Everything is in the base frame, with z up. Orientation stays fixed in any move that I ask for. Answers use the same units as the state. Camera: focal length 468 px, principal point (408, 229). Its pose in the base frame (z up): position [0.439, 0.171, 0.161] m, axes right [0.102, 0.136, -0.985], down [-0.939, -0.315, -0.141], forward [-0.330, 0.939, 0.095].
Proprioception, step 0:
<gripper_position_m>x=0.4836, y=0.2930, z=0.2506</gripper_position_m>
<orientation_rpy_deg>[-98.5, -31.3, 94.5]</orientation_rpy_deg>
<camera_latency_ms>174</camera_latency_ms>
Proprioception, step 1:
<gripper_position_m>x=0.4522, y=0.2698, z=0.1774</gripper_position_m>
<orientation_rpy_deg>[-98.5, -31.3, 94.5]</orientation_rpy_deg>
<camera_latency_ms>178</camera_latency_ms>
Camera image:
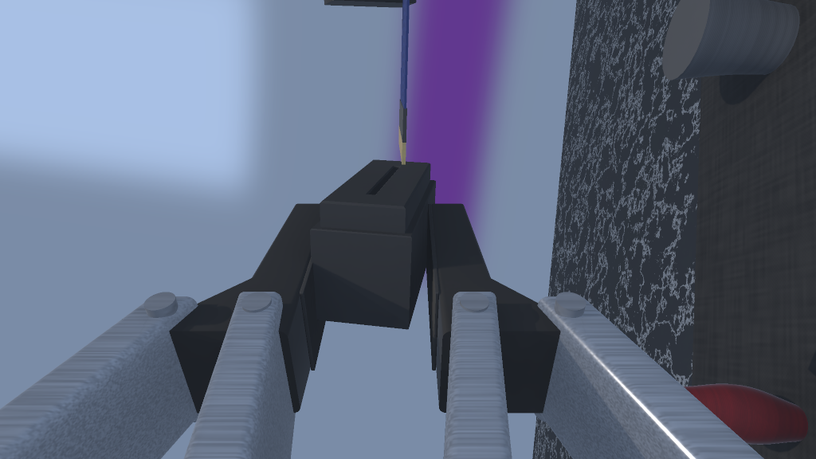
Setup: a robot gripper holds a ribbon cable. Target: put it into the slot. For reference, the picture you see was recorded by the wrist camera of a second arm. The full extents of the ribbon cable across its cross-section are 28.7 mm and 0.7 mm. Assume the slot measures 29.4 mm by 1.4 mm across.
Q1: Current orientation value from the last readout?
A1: [-98.5, -31.3, 94.5]

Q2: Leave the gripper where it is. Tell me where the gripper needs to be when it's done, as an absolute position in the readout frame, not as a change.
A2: x=0.4522, y=0.2698, z=0.1774

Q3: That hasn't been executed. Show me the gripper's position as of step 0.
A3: x=0.4836, y=0.2930, z=0.2506
